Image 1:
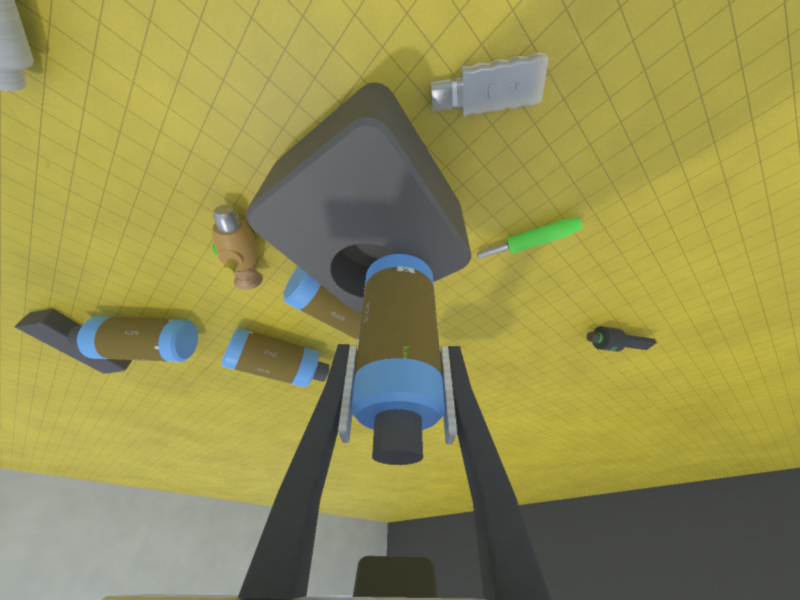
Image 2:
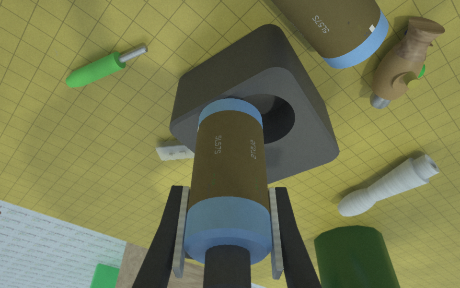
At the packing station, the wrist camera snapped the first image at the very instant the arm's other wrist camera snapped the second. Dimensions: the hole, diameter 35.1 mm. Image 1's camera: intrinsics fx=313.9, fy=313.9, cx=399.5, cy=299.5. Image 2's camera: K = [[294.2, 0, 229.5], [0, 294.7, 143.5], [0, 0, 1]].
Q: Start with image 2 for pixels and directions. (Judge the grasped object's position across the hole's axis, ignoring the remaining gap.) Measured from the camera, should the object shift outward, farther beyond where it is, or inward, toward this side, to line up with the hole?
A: Outward

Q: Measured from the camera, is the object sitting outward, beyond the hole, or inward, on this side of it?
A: Inward

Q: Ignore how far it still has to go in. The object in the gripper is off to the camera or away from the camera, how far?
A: To the camera, 2.4 mm.

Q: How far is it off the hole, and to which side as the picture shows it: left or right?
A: 14.6 mm to the left

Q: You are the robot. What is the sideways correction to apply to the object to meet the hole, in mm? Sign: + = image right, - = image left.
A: +14.6 mm
